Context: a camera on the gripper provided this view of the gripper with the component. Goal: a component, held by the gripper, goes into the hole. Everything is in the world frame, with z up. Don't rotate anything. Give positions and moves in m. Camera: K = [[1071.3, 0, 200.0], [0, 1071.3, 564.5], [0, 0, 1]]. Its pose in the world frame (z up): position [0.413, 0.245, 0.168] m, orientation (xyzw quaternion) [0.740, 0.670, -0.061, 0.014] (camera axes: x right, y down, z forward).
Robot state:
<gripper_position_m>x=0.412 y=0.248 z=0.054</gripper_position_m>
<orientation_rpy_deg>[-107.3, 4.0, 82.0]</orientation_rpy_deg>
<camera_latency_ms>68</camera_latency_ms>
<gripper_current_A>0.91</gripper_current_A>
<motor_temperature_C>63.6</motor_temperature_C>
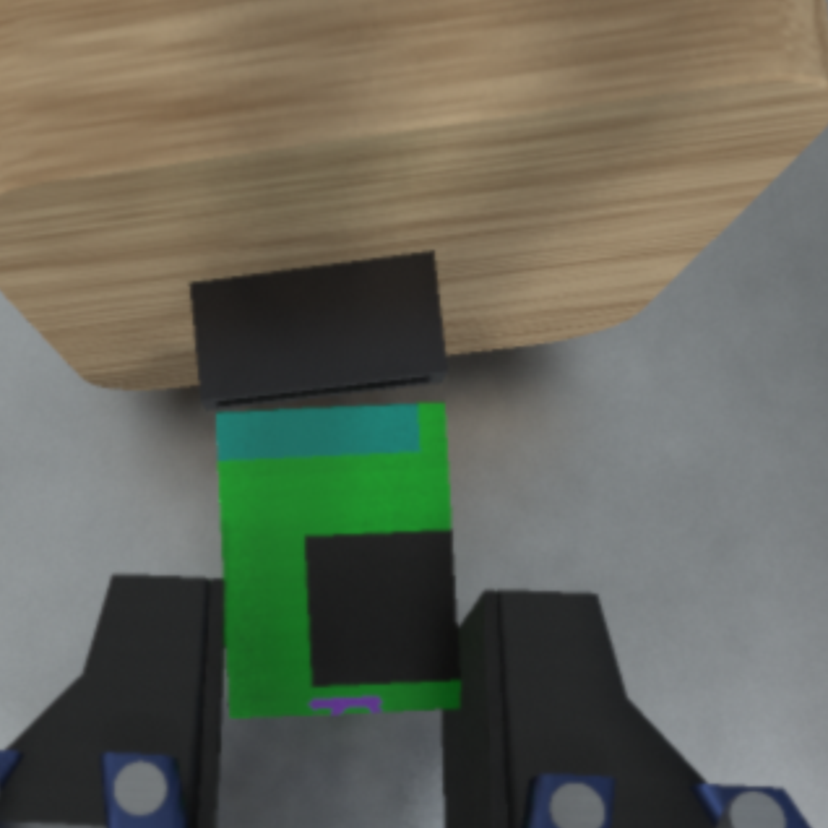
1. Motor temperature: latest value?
63.6 C
